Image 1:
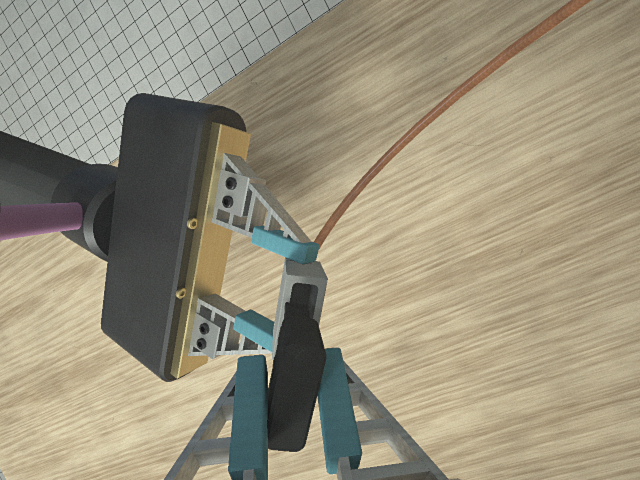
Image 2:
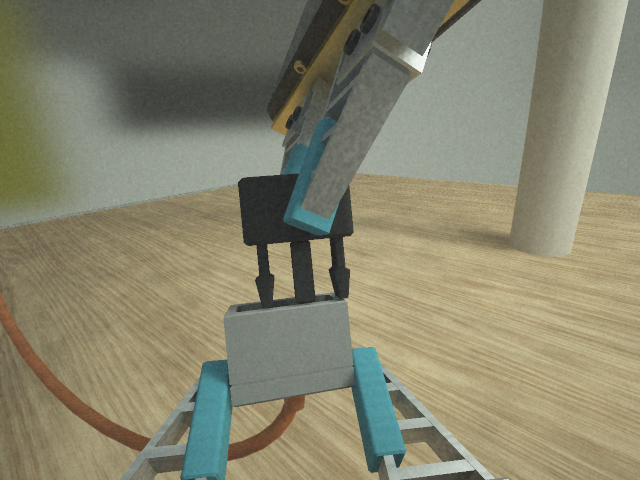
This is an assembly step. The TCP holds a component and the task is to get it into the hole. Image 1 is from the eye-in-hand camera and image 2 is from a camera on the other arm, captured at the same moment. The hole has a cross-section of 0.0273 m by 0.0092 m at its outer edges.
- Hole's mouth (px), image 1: (299, 320)
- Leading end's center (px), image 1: (290, 334)
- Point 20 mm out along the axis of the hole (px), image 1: (303, 350)
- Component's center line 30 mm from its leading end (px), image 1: (293, 390)
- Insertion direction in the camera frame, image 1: [-0.11, -0.19, 0.98]
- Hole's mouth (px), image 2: (285, 302)
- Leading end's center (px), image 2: (305, 300)
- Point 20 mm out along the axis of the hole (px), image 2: (278, 233)
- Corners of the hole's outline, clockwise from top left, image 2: (238, 305), (328, 294), (335, 299), (235, 312)
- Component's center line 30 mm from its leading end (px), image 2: (294, 193)
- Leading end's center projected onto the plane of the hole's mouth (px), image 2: (305, 302)
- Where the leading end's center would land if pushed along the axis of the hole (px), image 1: (290, 333)
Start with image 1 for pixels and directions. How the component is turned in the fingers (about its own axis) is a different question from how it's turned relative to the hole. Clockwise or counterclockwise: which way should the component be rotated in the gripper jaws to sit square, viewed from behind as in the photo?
Counterclockwise
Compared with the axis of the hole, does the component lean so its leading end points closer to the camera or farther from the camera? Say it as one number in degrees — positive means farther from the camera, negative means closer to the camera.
0
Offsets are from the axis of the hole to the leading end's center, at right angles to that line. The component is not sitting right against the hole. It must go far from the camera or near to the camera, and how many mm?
Near to the camera, by 4.6 mm.
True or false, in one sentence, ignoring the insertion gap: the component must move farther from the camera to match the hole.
False, it must not move farther from the camera.
